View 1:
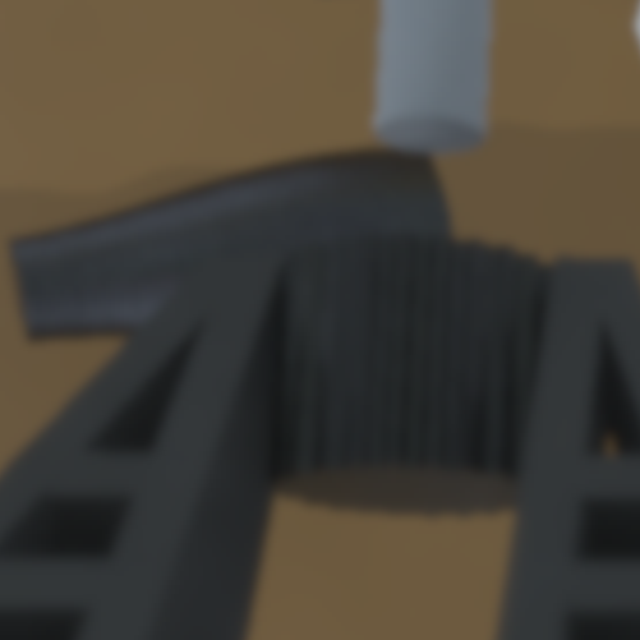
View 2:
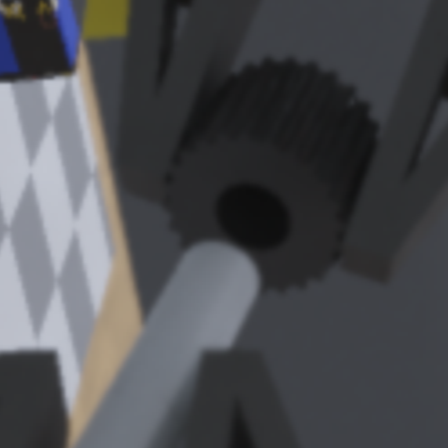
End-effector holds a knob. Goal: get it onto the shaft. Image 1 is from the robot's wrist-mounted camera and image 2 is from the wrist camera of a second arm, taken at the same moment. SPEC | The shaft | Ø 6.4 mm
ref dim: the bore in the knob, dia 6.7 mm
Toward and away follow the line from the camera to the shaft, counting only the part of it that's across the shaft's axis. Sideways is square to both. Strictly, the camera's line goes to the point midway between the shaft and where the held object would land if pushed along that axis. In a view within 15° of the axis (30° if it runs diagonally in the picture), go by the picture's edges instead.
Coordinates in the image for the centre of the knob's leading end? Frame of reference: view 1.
(423, 273)
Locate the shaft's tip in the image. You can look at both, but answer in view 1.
(430, 135)
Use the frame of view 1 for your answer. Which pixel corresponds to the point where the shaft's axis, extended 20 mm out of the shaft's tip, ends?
(414, 467)
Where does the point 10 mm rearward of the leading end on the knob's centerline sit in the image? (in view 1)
(415, 441)
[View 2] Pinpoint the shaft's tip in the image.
(220, 275)
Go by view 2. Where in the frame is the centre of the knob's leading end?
(253, 217)
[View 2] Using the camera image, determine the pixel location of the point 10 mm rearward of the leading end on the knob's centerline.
(287, 154)
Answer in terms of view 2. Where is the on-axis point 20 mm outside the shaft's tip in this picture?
(292, 145)
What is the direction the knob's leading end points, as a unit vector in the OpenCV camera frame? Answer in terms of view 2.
[-0.24, 0.64, -0.73]
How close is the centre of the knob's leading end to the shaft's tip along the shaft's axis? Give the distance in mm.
8 mm
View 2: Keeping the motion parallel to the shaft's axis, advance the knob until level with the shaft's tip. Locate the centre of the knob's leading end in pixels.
(220, 275)
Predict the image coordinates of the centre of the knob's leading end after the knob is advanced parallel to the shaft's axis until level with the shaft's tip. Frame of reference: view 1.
(429, 135)
